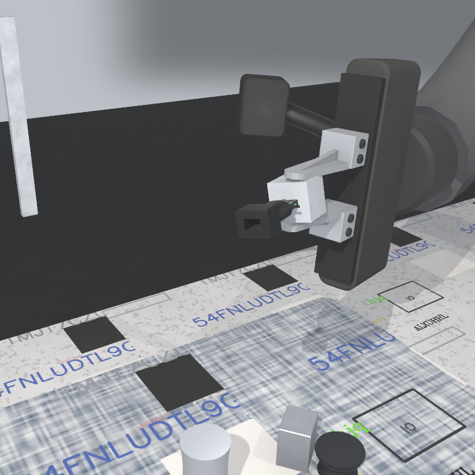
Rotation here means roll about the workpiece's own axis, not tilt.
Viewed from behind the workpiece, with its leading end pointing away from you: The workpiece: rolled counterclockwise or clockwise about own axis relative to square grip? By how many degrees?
13° clockwise
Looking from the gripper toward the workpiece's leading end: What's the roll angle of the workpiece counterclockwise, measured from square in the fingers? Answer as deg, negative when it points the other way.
-13
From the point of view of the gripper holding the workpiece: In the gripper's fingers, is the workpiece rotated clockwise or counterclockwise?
Clockwise
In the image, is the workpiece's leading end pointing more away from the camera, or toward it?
Toward
